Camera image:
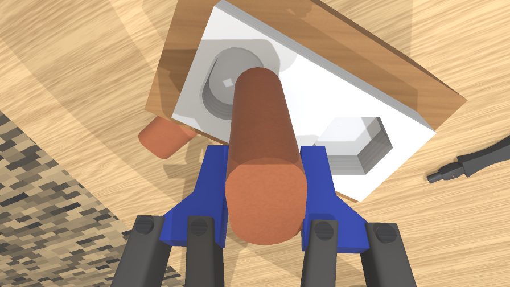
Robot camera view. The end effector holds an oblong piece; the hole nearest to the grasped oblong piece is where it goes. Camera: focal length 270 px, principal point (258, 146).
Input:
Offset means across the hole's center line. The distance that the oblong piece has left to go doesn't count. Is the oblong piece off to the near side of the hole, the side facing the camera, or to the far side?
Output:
far

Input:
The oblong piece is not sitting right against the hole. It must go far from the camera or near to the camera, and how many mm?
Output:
Near to the camera, by 4 mm.

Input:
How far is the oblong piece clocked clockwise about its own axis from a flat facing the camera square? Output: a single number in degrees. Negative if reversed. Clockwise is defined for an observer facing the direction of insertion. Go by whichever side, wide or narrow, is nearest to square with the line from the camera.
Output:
+1

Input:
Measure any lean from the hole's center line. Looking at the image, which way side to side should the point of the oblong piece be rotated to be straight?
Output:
Right

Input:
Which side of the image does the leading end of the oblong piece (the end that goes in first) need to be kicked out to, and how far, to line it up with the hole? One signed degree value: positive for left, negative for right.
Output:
-4°

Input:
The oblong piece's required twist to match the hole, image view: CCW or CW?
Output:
CW

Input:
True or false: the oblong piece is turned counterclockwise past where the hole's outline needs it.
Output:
True
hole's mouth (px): (231, 88)
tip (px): (258, 103)
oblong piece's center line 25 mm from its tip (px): (261, 134)
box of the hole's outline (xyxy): [201, 49, 263, 121]
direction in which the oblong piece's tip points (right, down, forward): [-0.03, -0.58, 0.81]
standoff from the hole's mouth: 2 mm
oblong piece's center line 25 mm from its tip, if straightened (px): (256, 134)
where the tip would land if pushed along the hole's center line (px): (259, 102)
